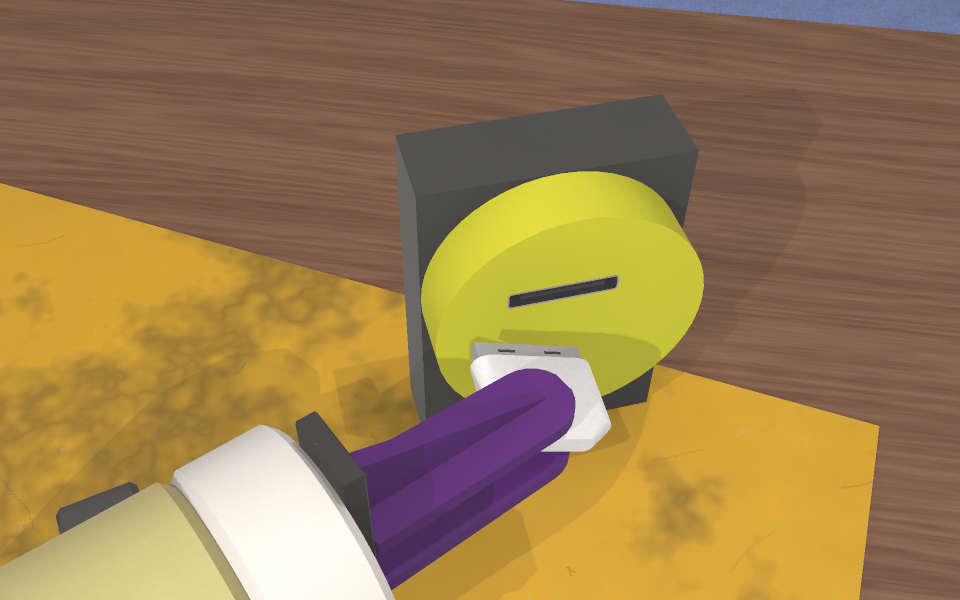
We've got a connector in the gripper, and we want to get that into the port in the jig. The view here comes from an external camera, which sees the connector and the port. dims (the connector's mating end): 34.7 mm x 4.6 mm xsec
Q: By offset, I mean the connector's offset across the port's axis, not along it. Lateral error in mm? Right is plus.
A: -18 mm
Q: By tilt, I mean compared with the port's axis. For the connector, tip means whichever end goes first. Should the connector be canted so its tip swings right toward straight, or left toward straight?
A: Left
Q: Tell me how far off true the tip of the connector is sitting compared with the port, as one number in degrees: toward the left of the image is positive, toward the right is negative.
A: -2°
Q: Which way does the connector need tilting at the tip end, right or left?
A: Left
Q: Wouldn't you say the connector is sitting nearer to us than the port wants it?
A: No
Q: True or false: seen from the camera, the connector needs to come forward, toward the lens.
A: True
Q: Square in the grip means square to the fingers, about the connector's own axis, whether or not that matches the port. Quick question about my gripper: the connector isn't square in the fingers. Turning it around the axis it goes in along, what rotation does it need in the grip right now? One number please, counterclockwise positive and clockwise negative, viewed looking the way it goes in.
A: 17°
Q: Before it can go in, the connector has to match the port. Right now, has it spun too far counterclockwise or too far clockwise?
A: clockwise
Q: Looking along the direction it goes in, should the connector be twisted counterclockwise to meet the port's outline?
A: Yes.
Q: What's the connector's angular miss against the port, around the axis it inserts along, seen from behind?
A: 17 degrees clockwise
